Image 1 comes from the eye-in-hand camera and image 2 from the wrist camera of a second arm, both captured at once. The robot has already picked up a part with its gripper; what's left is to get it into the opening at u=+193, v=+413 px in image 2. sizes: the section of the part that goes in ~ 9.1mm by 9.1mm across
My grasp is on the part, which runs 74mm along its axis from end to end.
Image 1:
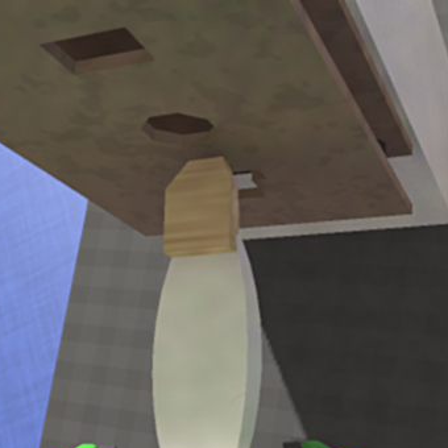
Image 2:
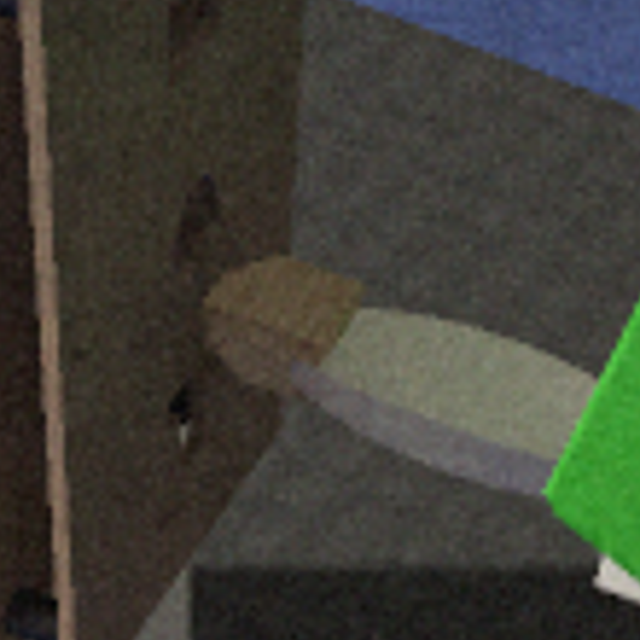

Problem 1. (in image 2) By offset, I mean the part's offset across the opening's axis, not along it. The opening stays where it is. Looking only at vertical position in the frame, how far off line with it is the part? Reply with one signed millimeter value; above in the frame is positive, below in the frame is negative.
+9 mm

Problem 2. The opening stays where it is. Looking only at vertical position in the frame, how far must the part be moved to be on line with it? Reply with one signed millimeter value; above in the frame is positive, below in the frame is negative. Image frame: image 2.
-9 mm

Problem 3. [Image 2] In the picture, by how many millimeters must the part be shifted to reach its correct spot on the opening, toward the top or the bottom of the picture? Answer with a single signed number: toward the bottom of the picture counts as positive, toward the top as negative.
+9 mm

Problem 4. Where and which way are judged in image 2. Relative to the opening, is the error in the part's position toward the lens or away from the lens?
Toward the lens

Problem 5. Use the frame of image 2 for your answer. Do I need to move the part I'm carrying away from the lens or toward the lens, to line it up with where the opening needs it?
I need to move it away from the lens.

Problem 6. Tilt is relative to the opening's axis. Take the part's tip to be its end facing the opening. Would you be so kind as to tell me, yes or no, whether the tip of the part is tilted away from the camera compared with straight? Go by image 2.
No
